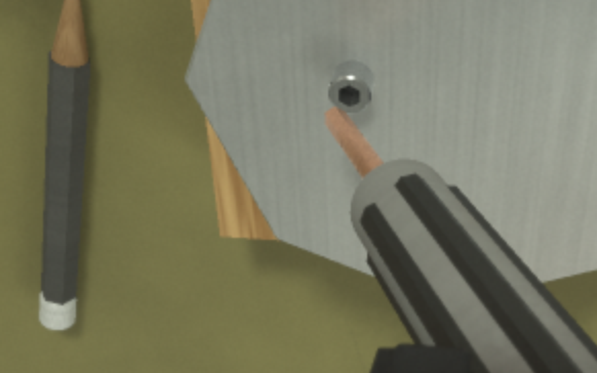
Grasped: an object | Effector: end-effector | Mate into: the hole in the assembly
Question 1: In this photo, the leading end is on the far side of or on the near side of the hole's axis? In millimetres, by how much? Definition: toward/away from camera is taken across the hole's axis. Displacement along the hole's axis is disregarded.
Near side, 1.2 mm

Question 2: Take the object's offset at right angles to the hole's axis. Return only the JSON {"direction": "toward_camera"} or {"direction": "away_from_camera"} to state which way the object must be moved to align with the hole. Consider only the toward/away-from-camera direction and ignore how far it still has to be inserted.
{"direction": "away_from_camera"}

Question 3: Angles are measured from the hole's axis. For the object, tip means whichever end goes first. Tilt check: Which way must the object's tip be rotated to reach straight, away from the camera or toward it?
The tip must be rotated 19° toward the camera.

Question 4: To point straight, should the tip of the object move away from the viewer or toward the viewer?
toward

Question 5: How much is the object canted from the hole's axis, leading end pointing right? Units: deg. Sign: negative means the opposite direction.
-17

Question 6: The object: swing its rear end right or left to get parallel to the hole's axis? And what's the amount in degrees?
Left, 17°

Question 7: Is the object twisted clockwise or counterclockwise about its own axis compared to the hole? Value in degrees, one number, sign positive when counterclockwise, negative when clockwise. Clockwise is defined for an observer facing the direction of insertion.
0

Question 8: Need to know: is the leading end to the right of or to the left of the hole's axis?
Left

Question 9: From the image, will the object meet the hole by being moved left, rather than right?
No
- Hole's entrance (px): (349, 96)
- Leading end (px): (334, 117)
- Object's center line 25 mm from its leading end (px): (374, 172)
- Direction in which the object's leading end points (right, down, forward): [-0.29, -0.45, 0.84]

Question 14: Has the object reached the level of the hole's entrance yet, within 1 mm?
No
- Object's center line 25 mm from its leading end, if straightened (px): (309, 212)
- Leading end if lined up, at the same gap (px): (342, 125)
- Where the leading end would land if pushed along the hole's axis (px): (342, 87)
